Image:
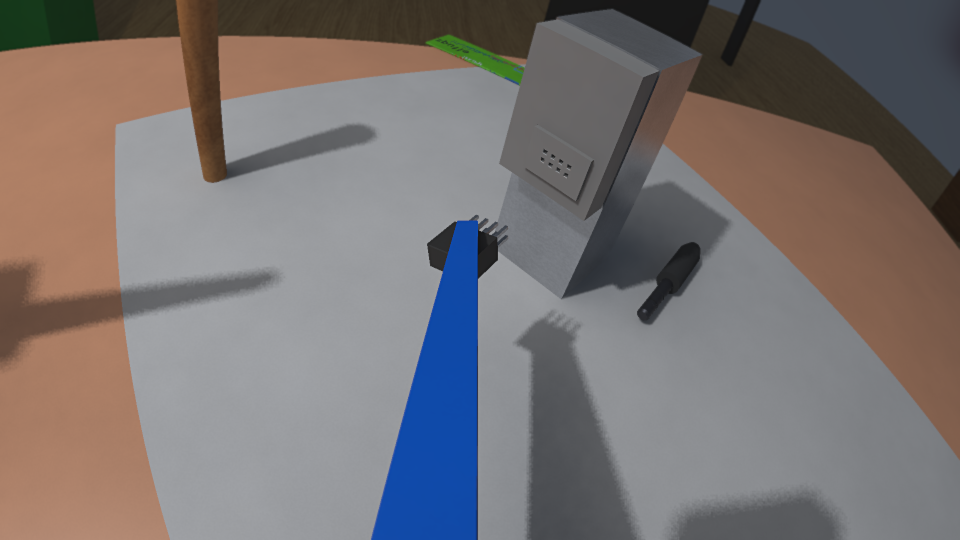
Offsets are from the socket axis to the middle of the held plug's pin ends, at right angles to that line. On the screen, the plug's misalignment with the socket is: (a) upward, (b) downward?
(b) downward
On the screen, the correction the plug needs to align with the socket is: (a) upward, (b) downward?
(a) upward
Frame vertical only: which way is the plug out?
Toward the bottom
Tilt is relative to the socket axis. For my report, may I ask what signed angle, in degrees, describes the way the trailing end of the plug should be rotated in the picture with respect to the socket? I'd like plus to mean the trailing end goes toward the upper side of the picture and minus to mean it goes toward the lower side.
+7°
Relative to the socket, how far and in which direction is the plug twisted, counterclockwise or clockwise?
It's twisted 15° counterclockwise.
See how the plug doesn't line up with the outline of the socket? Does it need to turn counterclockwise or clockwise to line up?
clockwise
